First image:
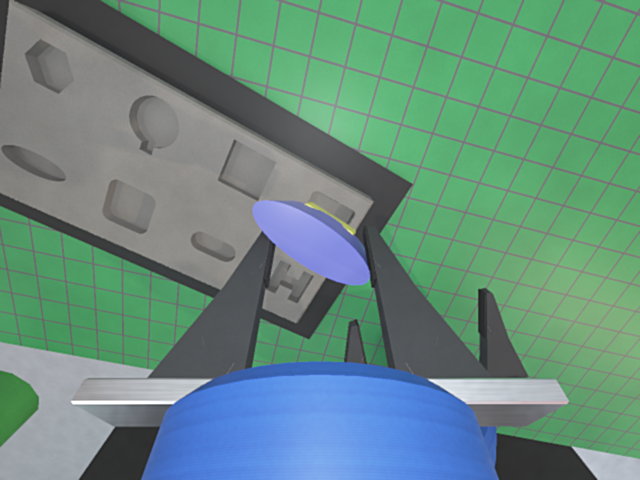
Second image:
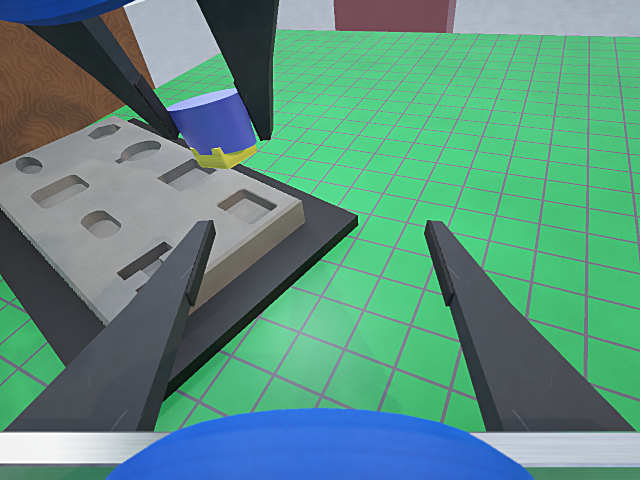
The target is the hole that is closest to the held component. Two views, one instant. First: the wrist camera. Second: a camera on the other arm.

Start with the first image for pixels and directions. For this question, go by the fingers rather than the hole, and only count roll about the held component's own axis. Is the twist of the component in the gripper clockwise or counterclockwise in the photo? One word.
clockwise

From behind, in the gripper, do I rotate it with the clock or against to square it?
against

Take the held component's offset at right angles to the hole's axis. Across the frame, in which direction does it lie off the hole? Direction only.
left

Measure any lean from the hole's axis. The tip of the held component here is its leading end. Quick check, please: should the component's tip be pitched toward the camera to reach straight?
Yes

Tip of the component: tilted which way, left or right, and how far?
14° to the right

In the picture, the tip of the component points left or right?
right

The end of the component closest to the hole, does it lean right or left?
It leans right.
